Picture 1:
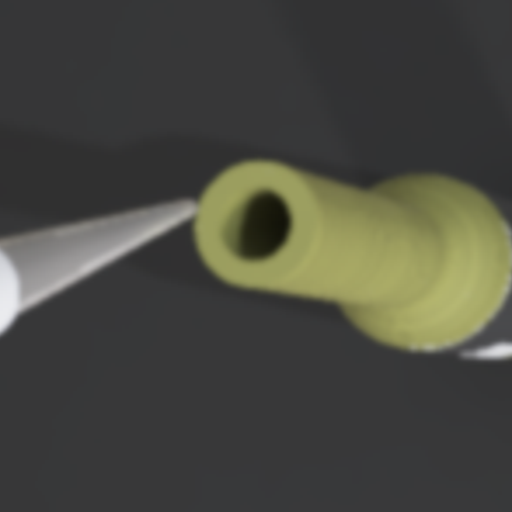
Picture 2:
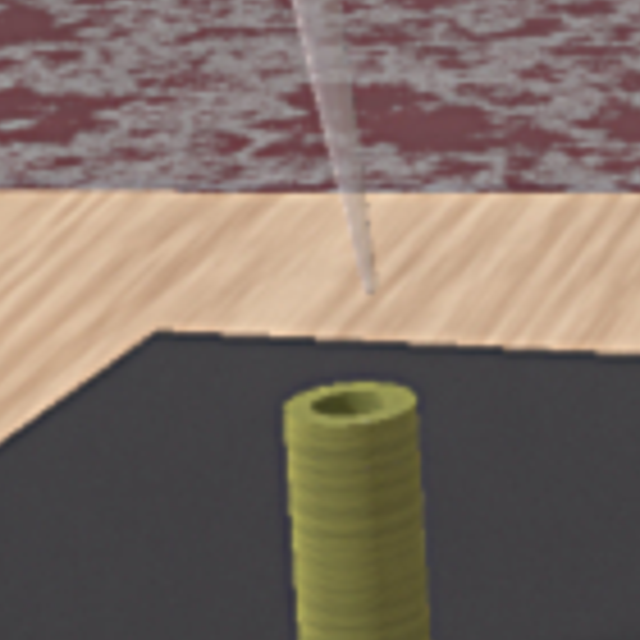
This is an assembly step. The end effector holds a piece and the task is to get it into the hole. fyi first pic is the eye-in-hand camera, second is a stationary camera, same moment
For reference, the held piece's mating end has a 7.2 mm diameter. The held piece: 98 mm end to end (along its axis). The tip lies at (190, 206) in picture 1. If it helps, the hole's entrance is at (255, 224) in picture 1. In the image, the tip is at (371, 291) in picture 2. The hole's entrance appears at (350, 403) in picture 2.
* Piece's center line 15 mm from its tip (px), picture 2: (345, 152)
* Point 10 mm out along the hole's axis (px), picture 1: (222, 216)
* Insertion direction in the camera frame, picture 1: [0.55, 0.00, 0.84]
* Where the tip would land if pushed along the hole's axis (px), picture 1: (231, 216)
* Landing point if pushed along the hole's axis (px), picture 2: (378, 399)
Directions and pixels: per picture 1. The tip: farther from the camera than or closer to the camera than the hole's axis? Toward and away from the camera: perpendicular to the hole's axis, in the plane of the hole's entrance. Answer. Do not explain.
Farther
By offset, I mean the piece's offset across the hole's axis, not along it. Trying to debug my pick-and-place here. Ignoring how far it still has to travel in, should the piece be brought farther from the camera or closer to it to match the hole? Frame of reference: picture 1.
Closer
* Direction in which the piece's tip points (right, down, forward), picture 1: [0.53, -0.23, 0.82]
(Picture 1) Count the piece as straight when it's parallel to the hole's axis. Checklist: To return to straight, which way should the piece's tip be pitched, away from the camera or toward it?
The tip should be pitched 3.7° toward the camera.
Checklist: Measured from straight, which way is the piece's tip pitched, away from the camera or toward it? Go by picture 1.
The tip is pitched 3.7° away from the camera.
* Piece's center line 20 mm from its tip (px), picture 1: (116, 234)
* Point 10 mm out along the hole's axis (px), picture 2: (344, 313)
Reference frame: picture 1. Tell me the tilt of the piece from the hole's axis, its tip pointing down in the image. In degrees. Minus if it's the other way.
-12.5
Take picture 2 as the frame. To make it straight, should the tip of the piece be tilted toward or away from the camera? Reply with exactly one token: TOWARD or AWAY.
AWAY
